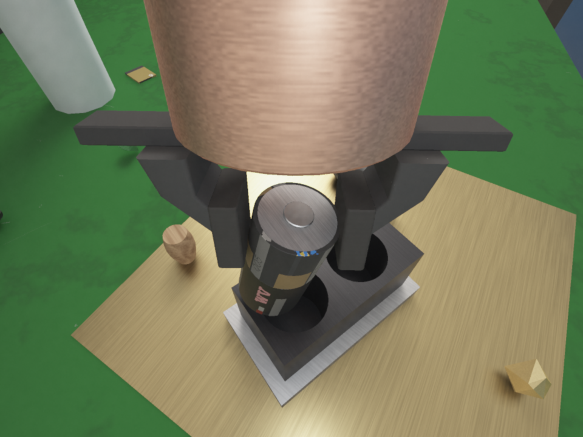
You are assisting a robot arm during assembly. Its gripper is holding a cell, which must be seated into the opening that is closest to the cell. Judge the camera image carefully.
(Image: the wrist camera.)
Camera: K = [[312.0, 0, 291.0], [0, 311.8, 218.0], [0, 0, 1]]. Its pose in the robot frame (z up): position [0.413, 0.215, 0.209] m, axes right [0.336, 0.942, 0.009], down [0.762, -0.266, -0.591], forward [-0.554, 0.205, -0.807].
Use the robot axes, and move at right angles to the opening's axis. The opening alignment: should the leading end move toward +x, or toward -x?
+x
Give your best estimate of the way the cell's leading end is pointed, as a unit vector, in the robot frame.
[-0.07, -0.20, -0.98]
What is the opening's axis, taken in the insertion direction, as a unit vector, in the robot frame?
[0.00, 0.00, -1.00]
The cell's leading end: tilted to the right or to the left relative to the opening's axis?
Left
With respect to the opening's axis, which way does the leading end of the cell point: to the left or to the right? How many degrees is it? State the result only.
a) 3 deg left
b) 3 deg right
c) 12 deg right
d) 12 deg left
d
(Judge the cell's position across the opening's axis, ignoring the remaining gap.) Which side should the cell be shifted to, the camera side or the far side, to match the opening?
The camera side, 6 mm.
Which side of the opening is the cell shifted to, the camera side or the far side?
The far side, 6 mm.
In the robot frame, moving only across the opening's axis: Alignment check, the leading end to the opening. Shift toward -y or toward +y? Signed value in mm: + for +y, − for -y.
10
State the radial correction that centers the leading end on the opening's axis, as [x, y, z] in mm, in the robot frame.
[9.6, 9.5, 0.0]
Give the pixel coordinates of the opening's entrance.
(294, 297)
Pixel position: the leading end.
(270, 284)
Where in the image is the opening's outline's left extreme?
(260, 299)
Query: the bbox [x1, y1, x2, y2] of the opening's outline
[260, 267, 328, 332]
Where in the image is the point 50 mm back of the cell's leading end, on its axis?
(291, 232)
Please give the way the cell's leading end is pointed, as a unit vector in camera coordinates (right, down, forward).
[-0.22, 0.58, 0.79]
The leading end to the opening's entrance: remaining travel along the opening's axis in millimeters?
3 mm
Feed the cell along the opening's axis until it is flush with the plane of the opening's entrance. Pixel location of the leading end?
(271, 287)
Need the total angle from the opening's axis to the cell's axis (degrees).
12 deg
